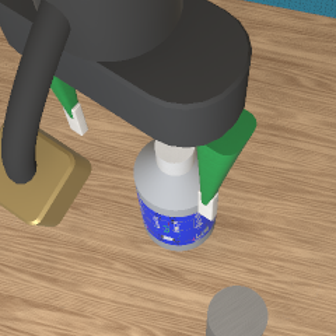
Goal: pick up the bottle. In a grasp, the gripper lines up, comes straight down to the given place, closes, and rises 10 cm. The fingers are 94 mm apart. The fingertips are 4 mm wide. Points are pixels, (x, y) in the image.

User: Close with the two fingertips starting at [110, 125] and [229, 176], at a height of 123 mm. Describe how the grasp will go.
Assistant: It's held firmly, and lifts cleanly.
